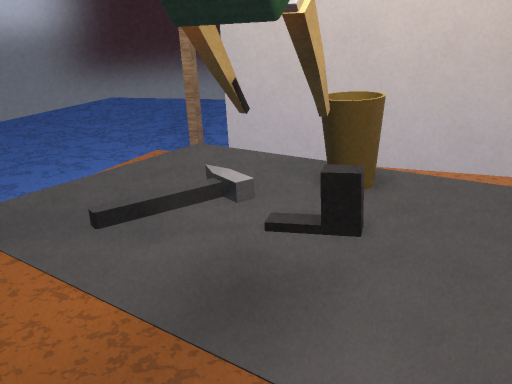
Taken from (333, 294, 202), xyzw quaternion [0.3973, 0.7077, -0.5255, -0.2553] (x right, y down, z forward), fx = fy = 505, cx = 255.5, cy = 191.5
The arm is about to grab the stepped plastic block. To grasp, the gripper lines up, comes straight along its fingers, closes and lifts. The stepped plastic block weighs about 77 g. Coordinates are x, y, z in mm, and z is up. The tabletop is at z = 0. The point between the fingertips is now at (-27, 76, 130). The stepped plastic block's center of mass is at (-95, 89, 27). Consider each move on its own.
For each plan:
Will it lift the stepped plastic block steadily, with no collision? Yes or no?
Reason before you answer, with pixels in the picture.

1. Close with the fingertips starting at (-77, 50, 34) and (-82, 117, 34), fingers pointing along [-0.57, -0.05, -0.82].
Open fingertips: (289, 198) and (354, 206)
Their height above the table: 34 mm
Way in: clear.
The fingers overlap it by 5 mm from their tips.
They only catch its edge, so the first finger pushes it aside.
Answer: No

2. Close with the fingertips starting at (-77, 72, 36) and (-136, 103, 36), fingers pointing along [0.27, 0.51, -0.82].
Open fingertips: (309, 199) and (363, 185)
Their height above the table: 36 mm
Way in: clear.
The fingers overlap it by 23 mm from their tips.
They meet a corner or a slope.
That's too steep for friction to hold.
Answer: No
